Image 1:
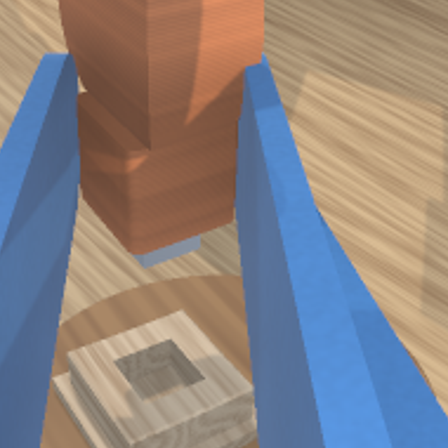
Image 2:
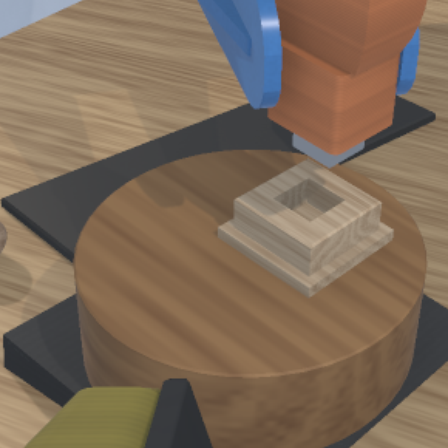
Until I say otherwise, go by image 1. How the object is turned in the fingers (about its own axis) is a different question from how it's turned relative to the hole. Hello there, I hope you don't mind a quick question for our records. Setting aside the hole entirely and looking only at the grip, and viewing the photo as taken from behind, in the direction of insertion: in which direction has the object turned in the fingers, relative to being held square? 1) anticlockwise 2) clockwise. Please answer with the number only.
1
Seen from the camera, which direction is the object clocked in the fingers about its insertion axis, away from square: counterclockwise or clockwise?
counterclockwise
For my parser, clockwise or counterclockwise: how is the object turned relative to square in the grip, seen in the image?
counterclockwise
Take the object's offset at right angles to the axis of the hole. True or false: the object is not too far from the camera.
False
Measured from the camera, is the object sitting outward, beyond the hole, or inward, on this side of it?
Outward
